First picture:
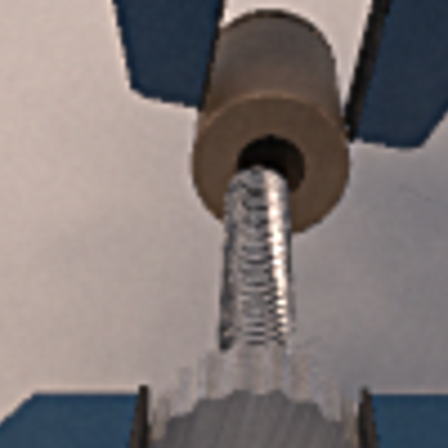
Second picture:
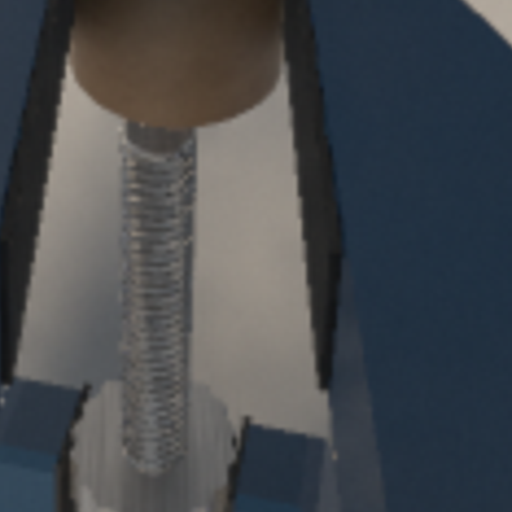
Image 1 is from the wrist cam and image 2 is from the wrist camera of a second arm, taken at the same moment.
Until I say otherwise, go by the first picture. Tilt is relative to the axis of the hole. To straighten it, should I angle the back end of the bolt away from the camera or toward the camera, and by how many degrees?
Toward the camera, 3 degrees
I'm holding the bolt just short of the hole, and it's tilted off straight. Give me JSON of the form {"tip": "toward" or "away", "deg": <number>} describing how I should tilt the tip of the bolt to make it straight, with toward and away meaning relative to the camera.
{"tip": "away", "deg": 3}
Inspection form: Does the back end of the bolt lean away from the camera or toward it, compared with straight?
The back end leans 3° away from the camera.
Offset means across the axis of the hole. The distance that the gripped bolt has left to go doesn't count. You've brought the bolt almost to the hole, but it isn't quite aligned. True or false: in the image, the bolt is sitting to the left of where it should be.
True
